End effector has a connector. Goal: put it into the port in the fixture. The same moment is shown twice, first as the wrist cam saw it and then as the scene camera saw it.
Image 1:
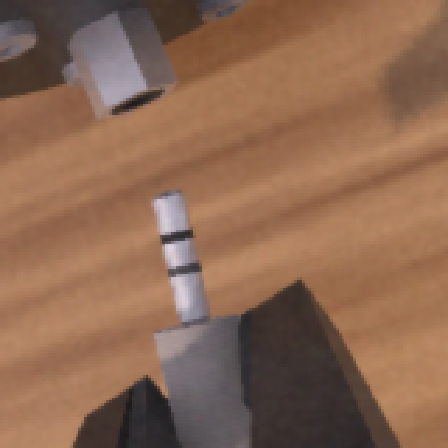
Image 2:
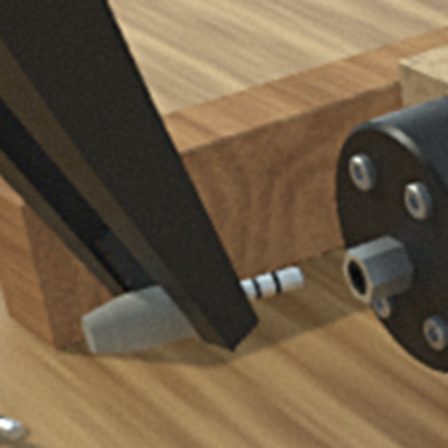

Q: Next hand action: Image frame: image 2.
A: Swing the connector's back end 5 degrees down in the image and 9 degrees closer to the camera, pivoting on its tip. Shift the connector 3.5 mm down in the image and 2.0 mm farther from the camera. Then push it straight in.
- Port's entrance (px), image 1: x=137, y=101
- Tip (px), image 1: x=167, y=192
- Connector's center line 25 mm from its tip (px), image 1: x=218, y=423
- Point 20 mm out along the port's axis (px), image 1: x=209, y=275
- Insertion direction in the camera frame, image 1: [-0.38, -0.92, -0.09]
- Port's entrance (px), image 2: x=357, y=277
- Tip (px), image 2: x=301, y=276
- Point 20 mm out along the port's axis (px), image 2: x=255, y=315
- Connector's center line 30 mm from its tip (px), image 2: x=127, y=324
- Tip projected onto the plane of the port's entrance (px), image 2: x=354, y=256
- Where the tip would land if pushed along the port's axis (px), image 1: x=128, y=97
